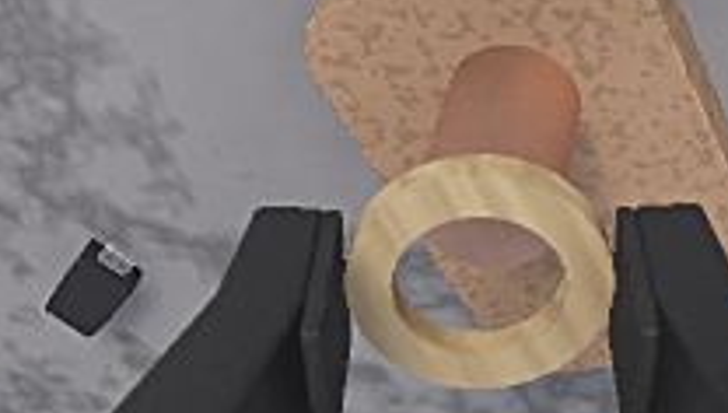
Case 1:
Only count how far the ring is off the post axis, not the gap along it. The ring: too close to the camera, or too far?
Too close
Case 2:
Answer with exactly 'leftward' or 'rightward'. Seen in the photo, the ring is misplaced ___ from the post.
rightward
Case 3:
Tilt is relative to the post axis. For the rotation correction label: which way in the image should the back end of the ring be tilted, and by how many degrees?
Left, 9°
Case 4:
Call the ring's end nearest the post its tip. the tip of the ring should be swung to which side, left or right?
right
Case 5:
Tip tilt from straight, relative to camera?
13° away from the camera.
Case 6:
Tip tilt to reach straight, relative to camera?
13° toward the camera.
